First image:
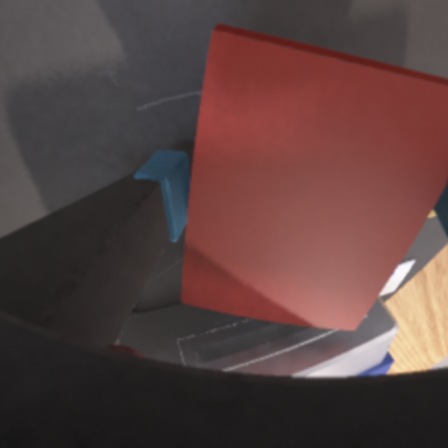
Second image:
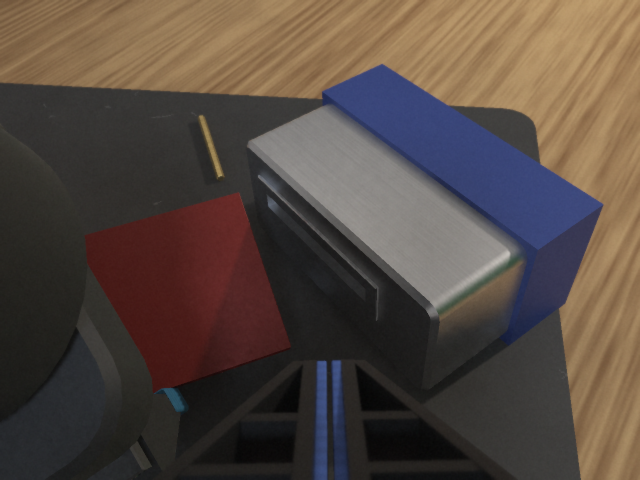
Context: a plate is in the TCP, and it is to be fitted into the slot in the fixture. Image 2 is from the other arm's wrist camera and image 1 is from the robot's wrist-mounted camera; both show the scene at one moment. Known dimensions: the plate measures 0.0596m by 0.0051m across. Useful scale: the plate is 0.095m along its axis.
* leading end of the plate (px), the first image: [269, 315]
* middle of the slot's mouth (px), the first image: [272, 332]
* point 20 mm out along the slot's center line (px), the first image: [268, 312]
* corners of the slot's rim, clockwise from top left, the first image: [193, 348], [340, 297], [348, 311], [198, 364]
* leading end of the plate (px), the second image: [264, 268]
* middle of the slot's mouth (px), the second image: [312, 244]
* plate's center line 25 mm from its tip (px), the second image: [195, 289]
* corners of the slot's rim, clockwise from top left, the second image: [266, 193], [365, 289], [365, 302], [268, 206]
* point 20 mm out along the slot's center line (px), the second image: [267, 270]
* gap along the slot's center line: 21 mm
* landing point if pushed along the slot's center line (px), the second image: [312, 241]
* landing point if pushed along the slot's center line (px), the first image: [274, 336]
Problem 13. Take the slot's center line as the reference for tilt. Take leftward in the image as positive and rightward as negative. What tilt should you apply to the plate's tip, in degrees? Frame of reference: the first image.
-16°
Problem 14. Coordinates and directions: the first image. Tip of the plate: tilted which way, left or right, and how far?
16° to the left
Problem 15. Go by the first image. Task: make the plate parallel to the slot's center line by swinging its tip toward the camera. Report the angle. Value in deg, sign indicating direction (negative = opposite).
-3
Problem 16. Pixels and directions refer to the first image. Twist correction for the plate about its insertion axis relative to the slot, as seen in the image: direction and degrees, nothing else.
counterclockwise 26°
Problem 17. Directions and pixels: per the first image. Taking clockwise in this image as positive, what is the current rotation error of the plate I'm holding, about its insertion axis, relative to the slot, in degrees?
+26°
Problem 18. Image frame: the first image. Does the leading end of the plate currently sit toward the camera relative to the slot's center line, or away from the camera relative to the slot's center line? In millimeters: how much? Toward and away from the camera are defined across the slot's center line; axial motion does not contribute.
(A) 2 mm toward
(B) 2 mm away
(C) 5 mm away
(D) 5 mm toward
A
